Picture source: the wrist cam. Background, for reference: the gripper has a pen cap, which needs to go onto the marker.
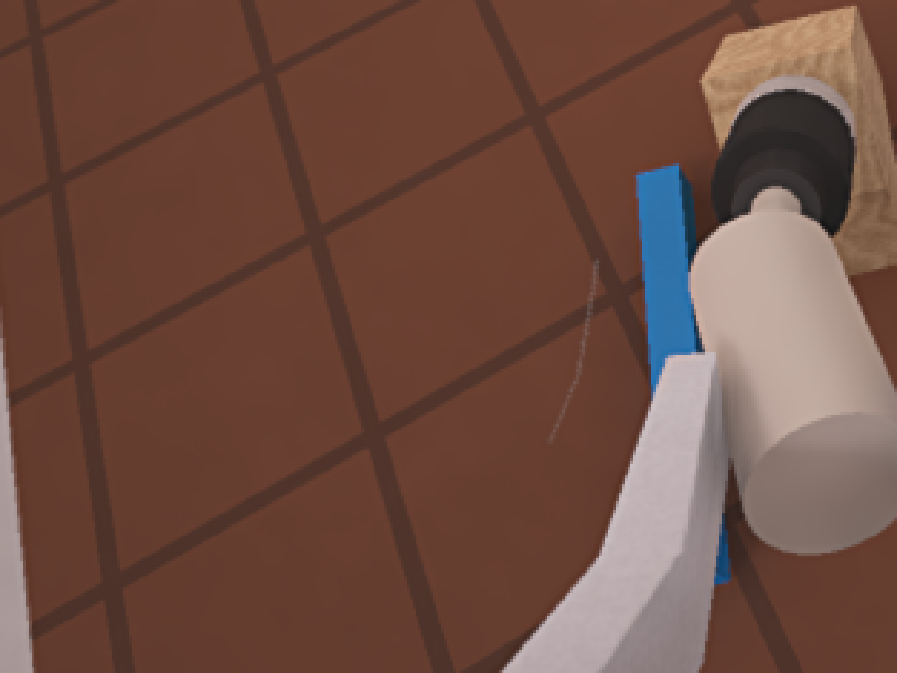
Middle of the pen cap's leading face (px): (763, 271)
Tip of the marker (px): (773, 223)
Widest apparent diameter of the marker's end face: 31 px
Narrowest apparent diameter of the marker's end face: 29 px
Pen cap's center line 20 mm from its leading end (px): (797, 374)
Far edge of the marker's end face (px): (769, 237)
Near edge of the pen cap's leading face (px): (782, 209)
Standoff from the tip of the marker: 23.9 mm
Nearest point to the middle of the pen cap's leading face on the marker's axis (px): (756, 291)
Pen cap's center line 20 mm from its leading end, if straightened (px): (746, 343)
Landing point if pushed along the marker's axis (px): (779, 205)
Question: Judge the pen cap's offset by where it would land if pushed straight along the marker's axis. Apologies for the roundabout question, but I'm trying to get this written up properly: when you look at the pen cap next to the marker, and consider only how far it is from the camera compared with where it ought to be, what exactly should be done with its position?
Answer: Move it farther from the camera
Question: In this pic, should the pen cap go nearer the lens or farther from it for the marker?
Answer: Farther
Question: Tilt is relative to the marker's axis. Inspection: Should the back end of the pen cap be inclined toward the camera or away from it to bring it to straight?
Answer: The back end should be inclined 9° toward the camera.
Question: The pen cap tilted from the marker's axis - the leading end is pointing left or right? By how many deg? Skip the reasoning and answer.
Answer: 19° left
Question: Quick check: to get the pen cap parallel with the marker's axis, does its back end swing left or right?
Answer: Left
